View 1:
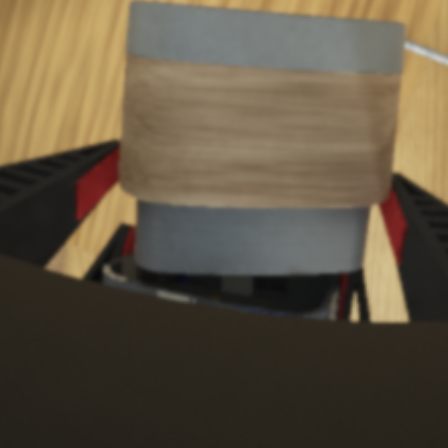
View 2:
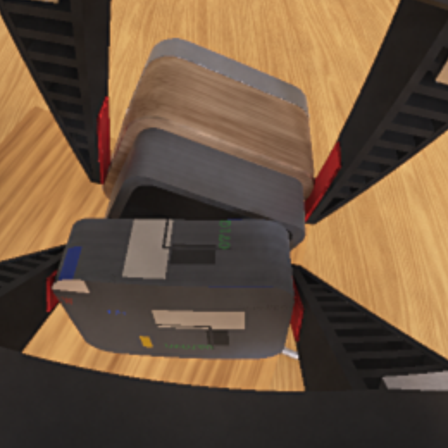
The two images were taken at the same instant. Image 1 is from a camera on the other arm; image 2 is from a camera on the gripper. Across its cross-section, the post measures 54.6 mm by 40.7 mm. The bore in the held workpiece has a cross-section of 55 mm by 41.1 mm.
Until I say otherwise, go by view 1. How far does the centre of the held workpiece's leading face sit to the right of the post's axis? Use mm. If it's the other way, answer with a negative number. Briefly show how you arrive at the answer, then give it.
Leading end at (230, 269), post at (244, 239)
Gap along the axis ≈ 9.9 mm
Pushed straight on, it lands at (232, 237)
Its miss has a component of 12.0 px to the left
Scale that way ≈ 3.86 px/mm
Offset = 12.0 / 3.86 = 3.1 mm
So: -3.1
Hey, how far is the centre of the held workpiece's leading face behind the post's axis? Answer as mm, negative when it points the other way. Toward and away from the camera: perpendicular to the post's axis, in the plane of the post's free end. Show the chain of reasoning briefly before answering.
View 1: leading end at (230, 269), post at (244, 239)
View 2: leading end at (182, 267), post at (197, 239)
Let g be the gap along the axis, d the offset away from view 1's camera, and s the offset to the right in view 1
s ≈ -3.1 mm
In view 1 it looks 8.6 mm out along the axis: 0.92 g - 0.4 d = 8.6
In view 2 it looks 8.8 mm out along the axis: 0.85 g + 0.52 d + 0.09 s = 8.8
Solving: g = 9.9 mm, d = 1.3 mm
So: 1.3
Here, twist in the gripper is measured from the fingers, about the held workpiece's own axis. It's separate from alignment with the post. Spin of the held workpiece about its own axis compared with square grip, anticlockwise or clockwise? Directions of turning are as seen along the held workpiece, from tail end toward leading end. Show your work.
Across its leading end, its midline runs from (135, 249) to (338, 284)
Square in the fingers, that would run from (131, 251) to (339, 280)
So it's rolled about 5° anticlockwise
So: Anticlockwise
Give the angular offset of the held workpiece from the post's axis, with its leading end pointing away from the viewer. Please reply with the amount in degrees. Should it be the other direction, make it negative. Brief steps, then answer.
Leading end at (230, 269)
10 mm back along its center line: (229, 301)
If it were straight, that would be at (228, 300)
The difference has a component of 1.7 px toward the viewer
At about 1.75 px/mm, that's 1.7 / 1.75 = 1.0 mm
Its tail end leans asin(1.0 / 10) = 6° that way, so its leading end points away from the viewer
So: 6
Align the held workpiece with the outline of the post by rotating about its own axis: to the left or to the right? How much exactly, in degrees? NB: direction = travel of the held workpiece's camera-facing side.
27° right
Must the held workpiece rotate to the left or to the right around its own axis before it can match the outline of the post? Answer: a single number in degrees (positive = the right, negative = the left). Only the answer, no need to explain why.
27
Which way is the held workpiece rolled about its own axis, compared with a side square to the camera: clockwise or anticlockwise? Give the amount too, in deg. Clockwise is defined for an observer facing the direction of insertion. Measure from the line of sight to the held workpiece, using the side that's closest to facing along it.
20° anticlockwise
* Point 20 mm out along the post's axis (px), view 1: (239, 303)
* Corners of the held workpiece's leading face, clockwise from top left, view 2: (64, 215), (291, 217), (279, 303), (102, 299)
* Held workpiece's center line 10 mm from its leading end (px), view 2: (179, 297)
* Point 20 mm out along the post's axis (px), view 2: (189, 299)
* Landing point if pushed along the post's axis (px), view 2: (186, 238)
